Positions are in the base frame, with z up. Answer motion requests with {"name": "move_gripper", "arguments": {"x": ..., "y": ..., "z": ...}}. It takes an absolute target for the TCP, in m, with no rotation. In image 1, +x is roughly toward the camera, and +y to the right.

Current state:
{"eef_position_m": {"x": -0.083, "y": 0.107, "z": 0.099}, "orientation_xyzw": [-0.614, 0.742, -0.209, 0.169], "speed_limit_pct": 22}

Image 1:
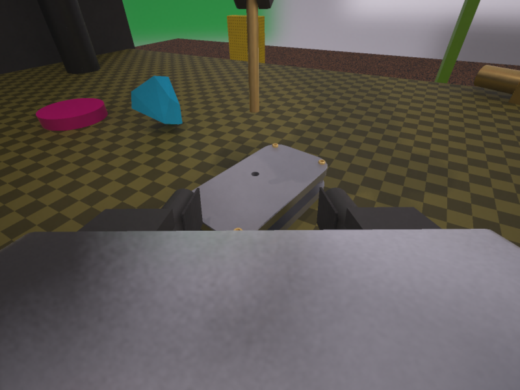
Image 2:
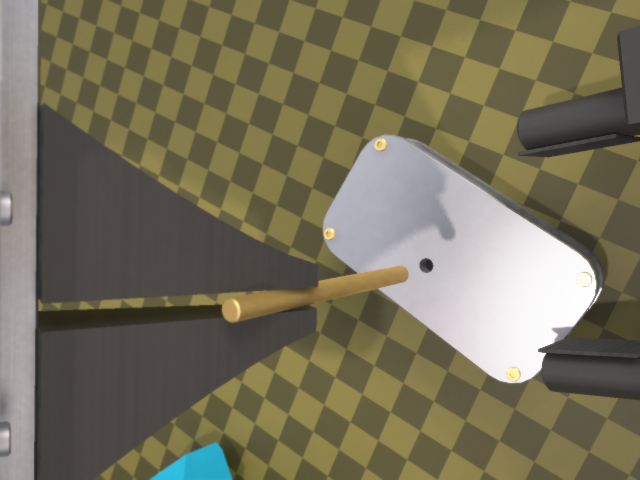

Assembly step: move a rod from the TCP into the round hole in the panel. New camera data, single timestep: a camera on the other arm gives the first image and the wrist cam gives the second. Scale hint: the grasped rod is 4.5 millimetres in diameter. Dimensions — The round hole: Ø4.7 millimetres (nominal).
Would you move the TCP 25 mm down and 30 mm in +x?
{"name": "move_gripper", "arguments": {"x": -0.053, "y": 0.107, "z": 0.074}}
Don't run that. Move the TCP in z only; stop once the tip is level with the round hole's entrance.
{"name": "move_gripper", "arguments": {"x": -0.083, "y": 0.107, "z": 0.059}}
